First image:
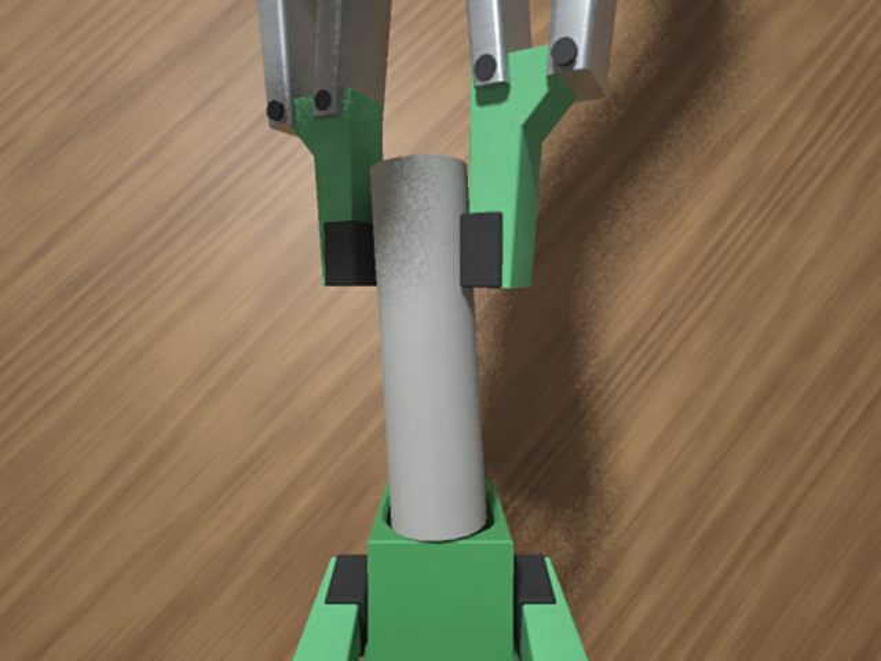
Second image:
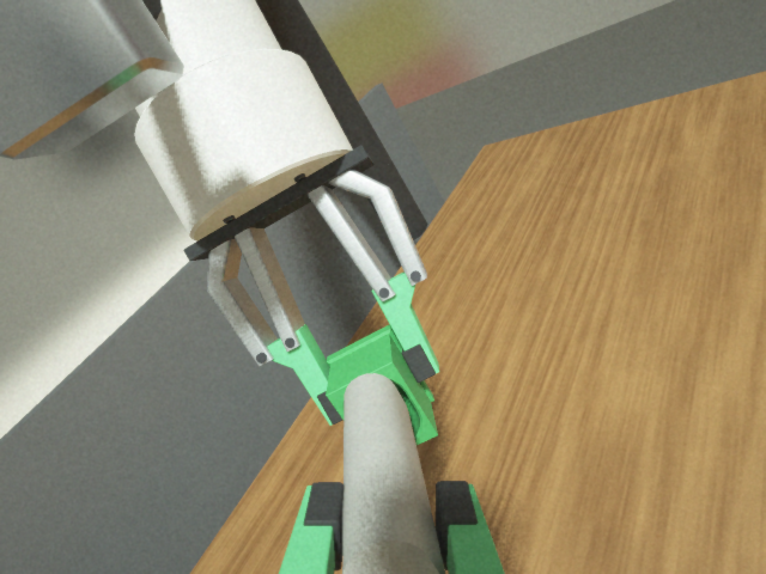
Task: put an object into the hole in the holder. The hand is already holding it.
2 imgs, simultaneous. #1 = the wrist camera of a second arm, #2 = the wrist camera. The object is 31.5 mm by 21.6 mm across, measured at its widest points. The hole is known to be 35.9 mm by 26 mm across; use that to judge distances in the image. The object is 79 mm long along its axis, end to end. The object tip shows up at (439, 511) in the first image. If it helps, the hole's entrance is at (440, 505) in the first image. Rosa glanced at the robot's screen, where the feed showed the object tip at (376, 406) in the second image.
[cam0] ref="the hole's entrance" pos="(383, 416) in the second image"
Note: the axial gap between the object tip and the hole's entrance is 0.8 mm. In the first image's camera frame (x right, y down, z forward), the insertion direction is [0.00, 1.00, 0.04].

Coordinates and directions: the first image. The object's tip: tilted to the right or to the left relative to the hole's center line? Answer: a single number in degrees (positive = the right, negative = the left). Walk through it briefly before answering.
Tip at (439, 511)
50 mm back along its center line: (427, 300)
If it were straight, that would be at (439, 300)
The difference has a component of 12.1 px to the left
At about 4.27 px/mm, that's 12.1 / 4.27 = 2.8 mm
Its back end leans asin(2.8 / 50) = 3° that way, so its tip points to the right
Final answer: 3
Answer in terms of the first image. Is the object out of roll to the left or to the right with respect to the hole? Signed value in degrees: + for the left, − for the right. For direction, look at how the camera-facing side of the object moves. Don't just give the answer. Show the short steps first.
Across its tip, its midline runs from (394, 513) to (485, 509)
Matched to the hole, that would run from (394, 514) to (485, 509)
So it's rolled about 2° to the left
Final answer: 2
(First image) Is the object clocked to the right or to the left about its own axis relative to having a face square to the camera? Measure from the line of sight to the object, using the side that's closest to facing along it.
left
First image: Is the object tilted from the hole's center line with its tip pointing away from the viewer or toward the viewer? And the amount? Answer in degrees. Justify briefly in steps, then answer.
If it were straight, the object would be seen about 69° from end-on
It's seen about 69° from end-on
Its back end leans 69 - 69 = 0°
Final answer: 0 degrees
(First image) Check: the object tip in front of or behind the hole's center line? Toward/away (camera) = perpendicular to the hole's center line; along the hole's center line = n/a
in front
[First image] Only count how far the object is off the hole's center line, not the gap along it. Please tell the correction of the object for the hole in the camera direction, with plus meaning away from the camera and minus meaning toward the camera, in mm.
+5.8 mm
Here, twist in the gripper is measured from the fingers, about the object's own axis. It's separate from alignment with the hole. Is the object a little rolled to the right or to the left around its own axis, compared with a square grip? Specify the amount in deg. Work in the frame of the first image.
26 degrees right
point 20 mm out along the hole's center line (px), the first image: (440, 425)
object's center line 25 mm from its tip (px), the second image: (381, 445)
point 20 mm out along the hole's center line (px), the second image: (384, 448)
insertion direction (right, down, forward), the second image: [-0.03, -0.33, 0.94]
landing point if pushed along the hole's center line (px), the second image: (376, 405)
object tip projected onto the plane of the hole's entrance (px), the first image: (439, 514)
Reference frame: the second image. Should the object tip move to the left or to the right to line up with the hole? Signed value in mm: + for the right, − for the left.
2.5
